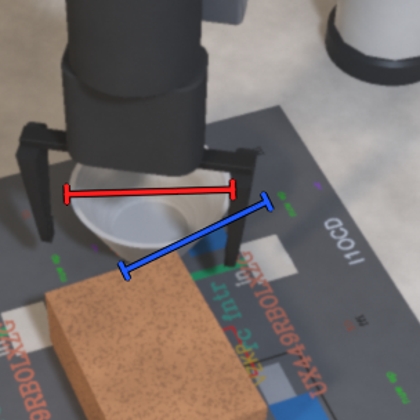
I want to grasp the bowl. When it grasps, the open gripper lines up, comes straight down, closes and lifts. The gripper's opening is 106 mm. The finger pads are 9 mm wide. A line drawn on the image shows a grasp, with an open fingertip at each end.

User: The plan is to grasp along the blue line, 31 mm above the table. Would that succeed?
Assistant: No.
